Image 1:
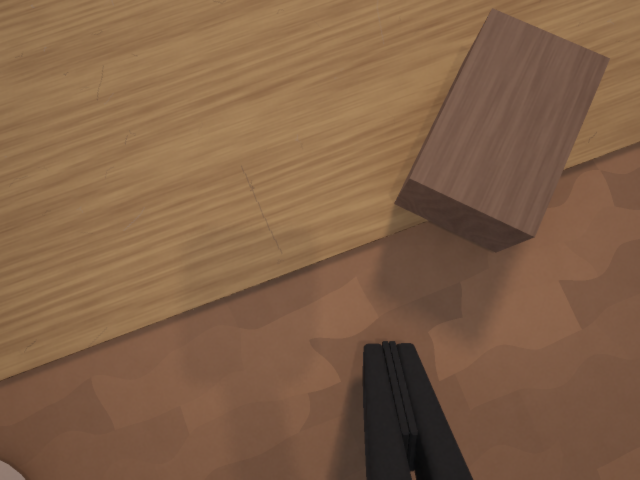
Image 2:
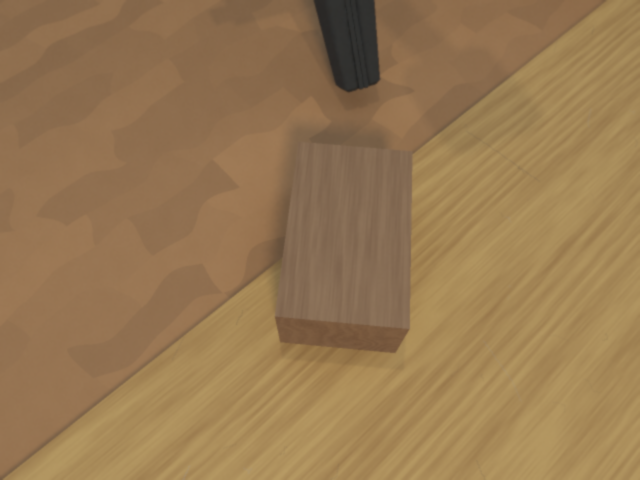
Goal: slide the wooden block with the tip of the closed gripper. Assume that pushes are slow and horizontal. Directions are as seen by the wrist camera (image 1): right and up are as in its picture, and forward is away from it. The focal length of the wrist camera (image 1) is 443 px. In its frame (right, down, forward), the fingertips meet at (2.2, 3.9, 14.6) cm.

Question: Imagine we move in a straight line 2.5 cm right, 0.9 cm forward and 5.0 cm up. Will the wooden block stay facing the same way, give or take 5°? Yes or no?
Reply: Yes

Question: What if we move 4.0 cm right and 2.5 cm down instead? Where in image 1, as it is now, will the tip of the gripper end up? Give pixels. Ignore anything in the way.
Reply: (507, 434)
